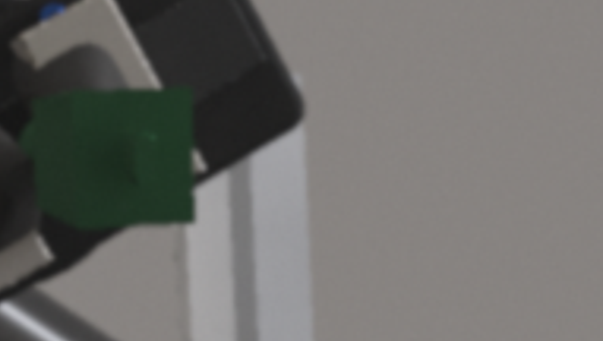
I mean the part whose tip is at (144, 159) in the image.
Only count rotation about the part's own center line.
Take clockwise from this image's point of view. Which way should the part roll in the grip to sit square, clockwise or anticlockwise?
anticlockwise
